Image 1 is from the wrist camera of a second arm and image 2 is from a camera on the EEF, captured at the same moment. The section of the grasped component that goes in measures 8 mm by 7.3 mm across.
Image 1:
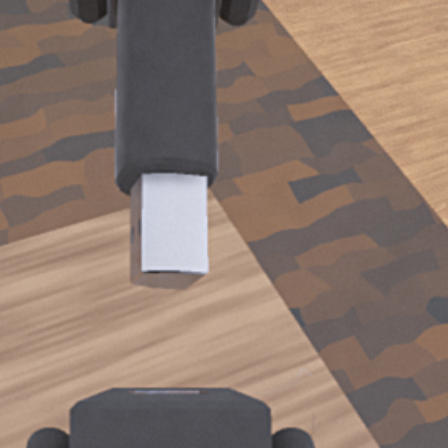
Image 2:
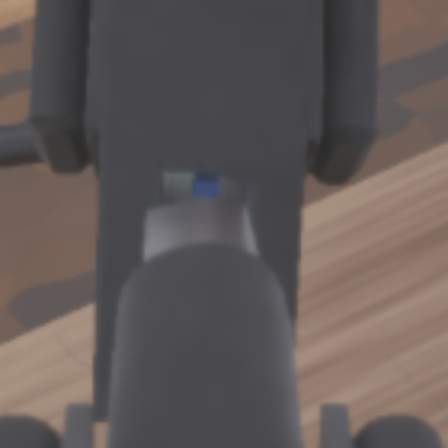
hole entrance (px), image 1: (166, 392)
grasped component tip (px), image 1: (166, 280)
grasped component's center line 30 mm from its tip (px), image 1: (165, 49)
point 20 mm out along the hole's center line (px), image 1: (167, 222)
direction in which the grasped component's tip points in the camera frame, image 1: [0.01, 0.96, -0.28]
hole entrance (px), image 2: (204, 220)
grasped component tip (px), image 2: (206, 243)
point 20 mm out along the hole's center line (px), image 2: (204, 307)
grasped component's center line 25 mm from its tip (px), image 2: (206, 427)
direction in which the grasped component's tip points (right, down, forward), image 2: [0.01, -0.36, 0.93]
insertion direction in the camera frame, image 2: [0.01, -0.22, 0.98]
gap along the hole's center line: 13 mm
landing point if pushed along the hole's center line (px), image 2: (206, 193)
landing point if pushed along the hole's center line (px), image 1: (166, 392)
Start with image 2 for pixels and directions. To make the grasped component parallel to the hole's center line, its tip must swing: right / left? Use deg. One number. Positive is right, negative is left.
0
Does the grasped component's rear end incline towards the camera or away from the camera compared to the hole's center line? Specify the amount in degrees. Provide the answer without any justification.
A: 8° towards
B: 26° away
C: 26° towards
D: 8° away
D
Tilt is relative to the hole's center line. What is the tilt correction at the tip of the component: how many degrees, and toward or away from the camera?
8° away from the camera
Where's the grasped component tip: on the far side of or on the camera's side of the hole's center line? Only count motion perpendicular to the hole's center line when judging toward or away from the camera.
camera's side
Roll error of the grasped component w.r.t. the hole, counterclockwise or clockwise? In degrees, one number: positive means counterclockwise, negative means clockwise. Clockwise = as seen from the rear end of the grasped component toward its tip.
17
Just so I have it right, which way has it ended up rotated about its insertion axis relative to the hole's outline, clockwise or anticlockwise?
Anticlockwise
